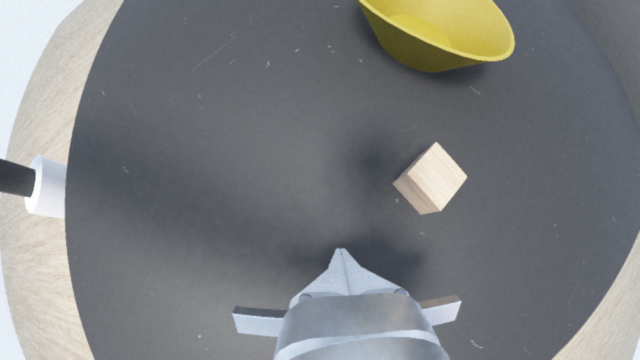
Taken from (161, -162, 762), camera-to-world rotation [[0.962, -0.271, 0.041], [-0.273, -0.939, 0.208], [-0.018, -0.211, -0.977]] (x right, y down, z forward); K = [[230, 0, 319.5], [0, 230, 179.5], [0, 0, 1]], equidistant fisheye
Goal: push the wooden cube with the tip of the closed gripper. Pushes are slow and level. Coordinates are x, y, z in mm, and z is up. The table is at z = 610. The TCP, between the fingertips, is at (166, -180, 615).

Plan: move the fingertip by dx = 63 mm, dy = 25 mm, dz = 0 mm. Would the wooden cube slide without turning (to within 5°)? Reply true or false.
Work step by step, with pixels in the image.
The push goes from (340, 253) to (417, 189).
In the image, it goes mostly right.
The center of mass is at (428, 180). Projected to the push's height, it's at (422, 183).
The push's line passes through the center of mass.
Pushing right, through the center of mass, slides it with almost no turn.
Answer: true
